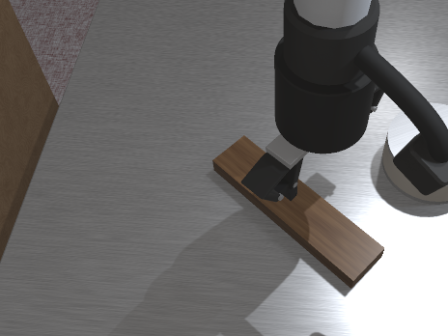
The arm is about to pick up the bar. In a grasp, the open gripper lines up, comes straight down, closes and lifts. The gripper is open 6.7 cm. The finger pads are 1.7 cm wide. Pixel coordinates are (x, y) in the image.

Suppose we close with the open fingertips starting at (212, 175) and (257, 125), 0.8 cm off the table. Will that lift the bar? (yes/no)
yes
